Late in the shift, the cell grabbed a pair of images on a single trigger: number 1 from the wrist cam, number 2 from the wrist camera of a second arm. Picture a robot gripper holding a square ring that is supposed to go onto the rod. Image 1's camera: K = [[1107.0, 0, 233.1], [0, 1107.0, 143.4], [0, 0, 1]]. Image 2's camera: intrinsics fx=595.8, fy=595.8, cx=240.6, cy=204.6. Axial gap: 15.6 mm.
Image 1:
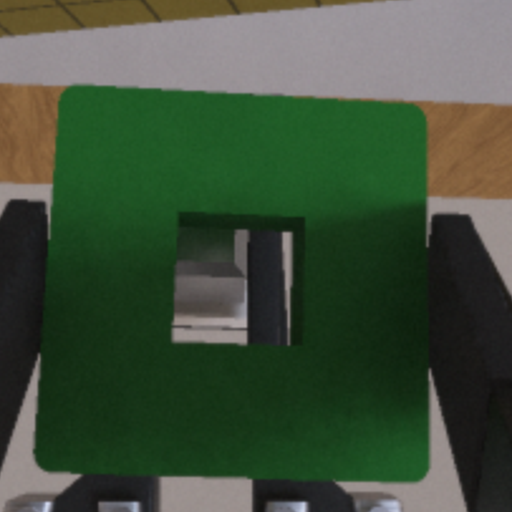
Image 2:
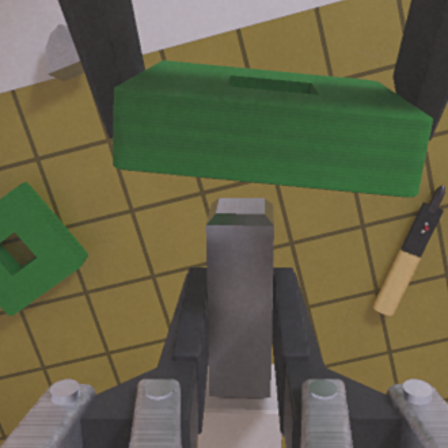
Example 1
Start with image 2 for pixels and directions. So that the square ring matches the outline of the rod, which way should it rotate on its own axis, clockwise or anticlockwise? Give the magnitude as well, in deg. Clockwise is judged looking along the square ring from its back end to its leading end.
0°

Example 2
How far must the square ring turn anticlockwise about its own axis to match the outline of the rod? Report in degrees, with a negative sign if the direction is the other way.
0
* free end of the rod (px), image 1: (201, 228)
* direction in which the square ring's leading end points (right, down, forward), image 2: [-0.09, 0.94, 0.32]

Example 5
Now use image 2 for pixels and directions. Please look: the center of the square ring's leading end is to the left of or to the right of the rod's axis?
right

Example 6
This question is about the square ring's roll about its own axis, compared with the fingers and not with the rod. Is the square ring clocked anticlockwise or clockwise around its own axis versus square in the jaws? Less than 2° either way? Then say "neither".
neither
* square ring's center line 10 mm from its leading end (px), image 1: (238, 280)
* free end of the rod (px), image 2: (241, 205)
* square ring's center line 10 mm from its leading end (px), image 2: (270, 97)

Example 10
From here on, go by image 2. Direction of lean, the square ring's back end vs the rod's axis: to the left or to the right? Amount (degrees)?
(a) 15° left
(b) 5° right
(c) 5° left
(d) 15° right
b

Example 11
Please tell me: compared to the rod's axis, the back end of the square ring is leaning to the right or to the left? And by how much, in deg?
right, 5°

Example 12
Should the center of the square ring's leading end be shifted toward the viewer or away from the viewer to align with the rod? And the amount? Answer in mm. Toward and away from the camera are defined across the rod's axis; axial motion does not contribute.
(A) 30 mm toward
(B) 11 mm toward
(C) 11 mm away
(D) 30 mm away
C

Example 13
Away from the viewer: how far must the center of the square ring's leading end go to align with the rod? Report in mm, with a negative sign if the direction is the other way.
+11
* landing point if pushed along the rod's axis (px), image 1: (231, 299)
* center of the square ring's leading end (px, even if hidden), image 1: (231, 288)
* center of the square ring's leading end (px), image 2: (264, 148)
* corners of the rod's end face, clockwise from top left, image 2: (219, 197), (264, 198), (264, 213), (215, 213)
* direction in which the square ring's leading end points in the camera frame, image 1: [-0.09, 0.23, 0.97]
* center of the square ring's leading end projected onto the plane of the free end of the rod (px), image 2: (263, 223)
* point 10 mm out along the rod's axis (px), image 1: (199, 217)

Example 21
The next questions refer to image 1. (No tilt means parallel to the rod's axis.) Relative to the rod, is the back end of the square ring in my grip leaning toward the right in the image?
Yes
